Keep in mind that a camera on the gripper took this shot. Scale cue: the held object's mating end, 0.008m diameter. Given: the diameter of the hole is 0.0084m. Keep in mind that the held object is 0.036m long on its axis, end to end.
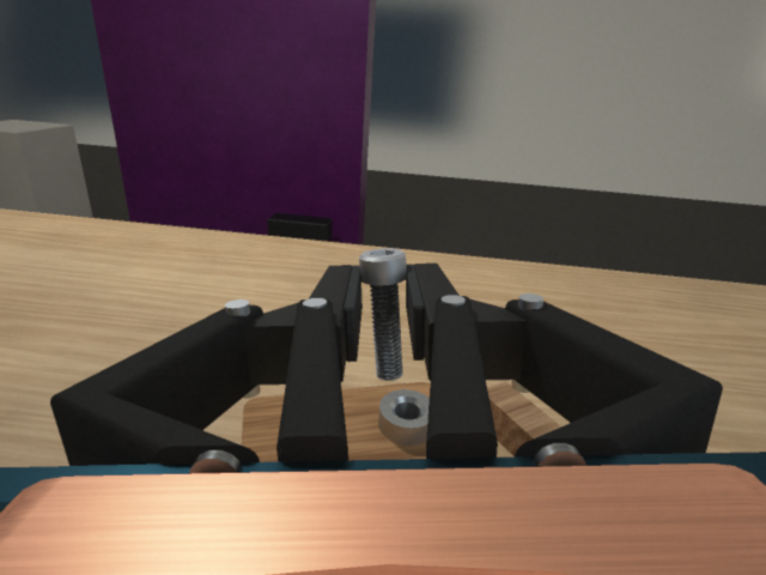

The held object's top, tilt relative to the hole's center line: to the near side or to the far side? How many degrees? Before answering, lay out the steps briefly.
If it were straight, the held object would be seen about 54° from end-on
It's seen about 62° from end-on
Its top leans 62 - 54 = 8° to the far side, so its leading end points to the near side
=> Far side, 8 degrees
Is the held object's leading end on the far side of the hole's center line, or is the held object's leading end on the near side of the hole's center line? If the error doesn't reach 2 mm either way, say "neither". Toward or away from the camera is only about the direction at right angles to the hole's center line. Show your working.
Leading end at [389, 374], hole at [408, 407]
Gap along the axis ≈ 17.3 mm
Pushed straight in, it lands at [385, 421]
Its miss has a component of 16.7 px to the near side
Scale that way ≈ 2.2 px/mm
Offset = 16.7 / 2.2 = 7.6 mm
=> Near side
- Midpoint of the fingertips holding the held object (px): [383, 286]
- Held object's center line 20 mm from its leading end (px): [385, 309]
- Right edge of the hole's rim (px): [421, 409]
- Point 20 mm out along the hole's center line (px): [414, 354]
